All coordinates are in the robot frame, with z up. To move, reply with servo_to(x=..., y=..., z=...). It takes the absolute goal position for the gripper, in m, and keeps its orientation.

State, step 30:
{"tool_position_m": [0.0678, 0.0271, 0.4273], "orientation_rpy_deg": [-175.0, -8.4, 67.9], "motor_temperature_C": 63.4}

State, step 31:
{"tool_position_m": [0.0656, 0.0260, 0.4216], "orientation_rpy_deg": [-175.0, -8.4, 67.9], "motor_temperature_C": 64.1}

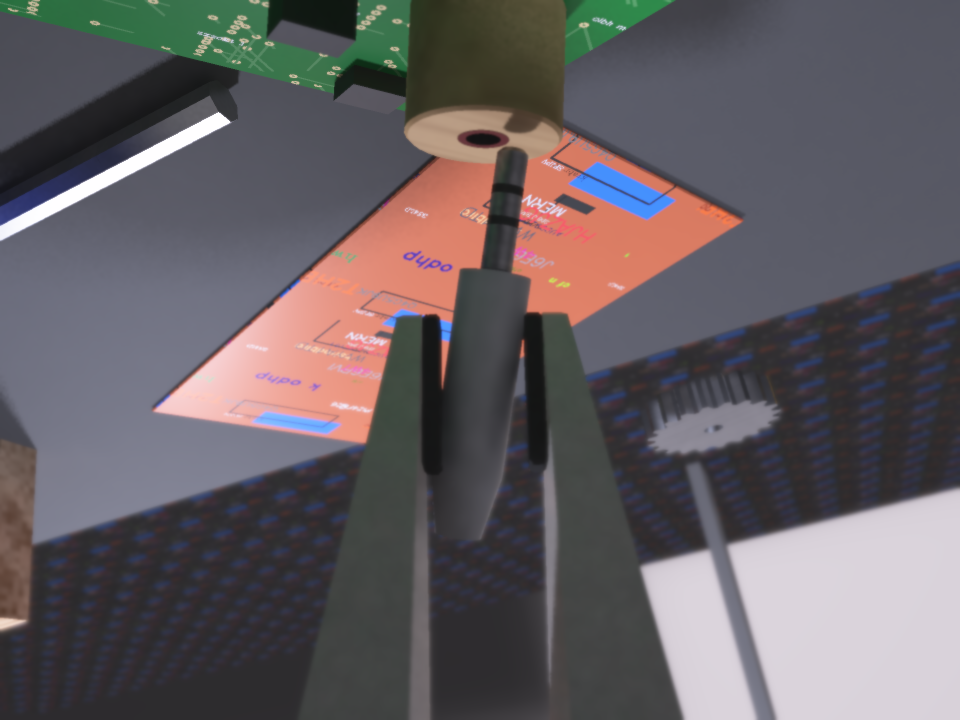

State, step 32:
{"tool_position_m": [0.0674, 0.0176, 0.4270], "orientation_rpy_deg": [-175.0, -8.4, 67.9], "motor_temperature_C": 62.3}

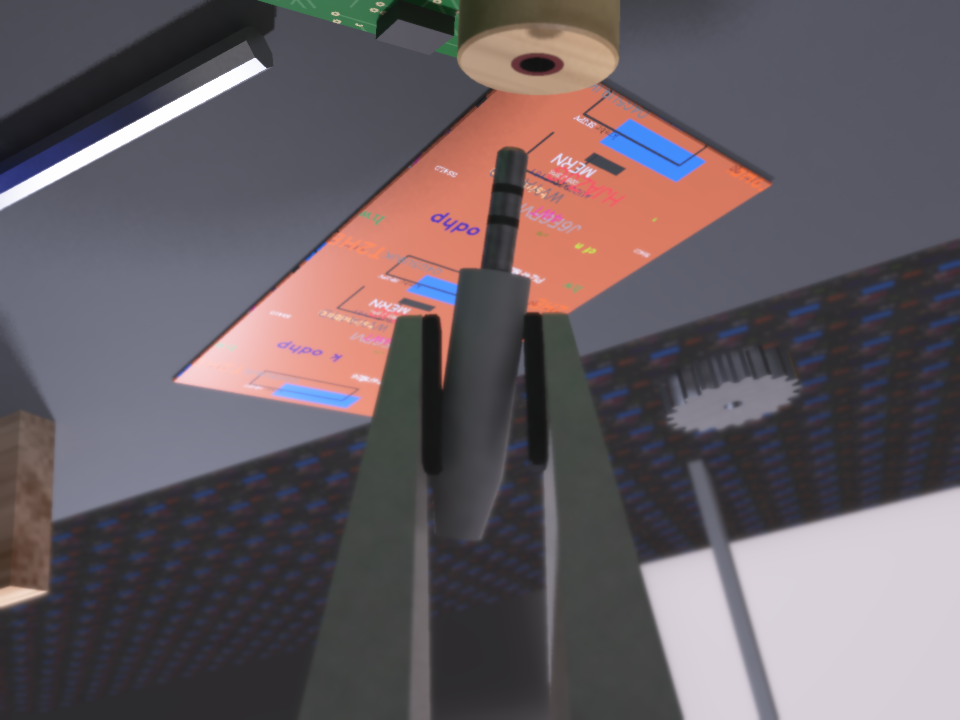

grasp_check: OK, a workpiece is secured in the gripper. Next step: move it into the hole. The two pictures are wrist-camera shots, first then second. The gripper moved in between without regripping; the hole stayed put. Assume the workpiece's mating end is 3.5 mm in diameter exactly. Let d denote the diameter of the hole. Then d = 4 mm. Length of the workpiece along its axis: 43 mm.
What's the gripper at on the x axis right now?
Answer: 0.0674
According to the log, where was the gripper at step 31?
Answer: [0.0656, 0.0260, 0.4216]
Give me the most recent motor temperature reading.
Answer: 62.3 C
